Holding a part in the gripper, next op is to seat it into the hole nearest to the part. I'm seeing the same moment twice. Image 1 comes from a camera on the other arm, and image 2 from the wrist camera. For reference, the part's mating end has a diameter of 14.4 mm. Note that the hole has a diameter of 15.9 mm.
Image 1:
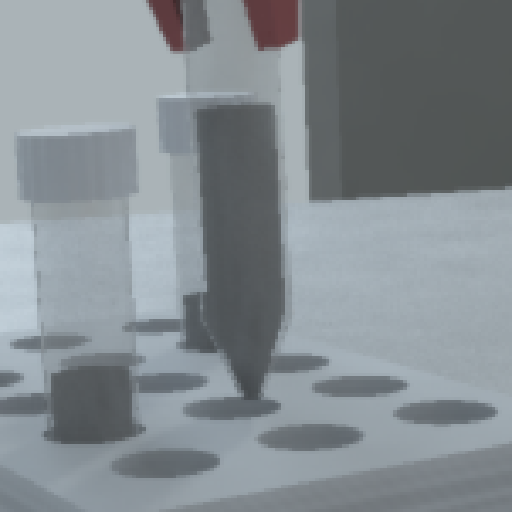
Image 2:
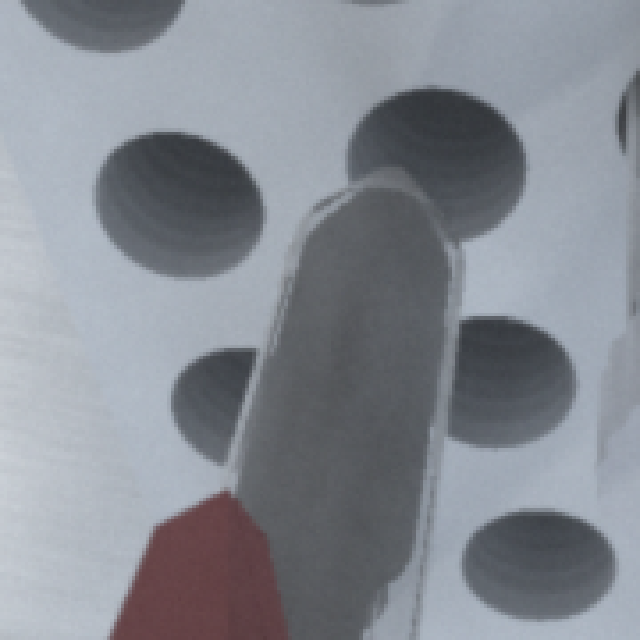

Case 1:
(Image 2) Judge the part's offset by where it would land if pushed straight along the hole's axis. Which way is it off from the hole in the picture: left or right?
Left
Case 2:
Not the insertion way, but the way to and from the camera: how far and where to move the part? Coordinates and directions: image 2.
1.7 mm closer to the camera
